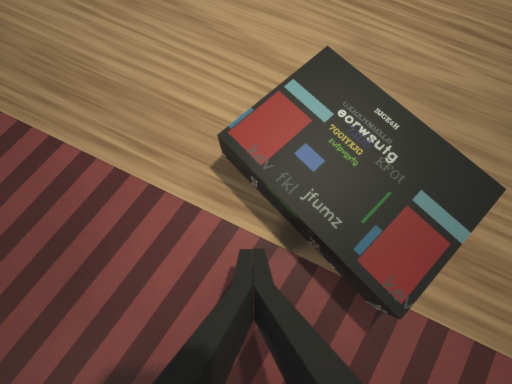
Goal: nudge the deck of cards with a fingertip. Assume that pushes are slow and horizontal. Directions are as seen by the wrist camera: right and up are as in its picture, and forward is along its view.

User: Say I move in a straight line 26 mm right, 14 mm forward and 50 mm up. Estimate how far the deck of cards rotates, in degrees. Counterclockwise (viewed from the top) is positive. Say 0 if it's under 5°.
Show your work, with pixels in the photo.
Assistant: The push goes from [252, 265] to [309, 146].
In the photo, it goes mostly up.
The center of mass is at [349, 169].
The push's line passes left of the center of mass.
Pushing up, left of the center of mass, turns it clockwise.
Answer: -30
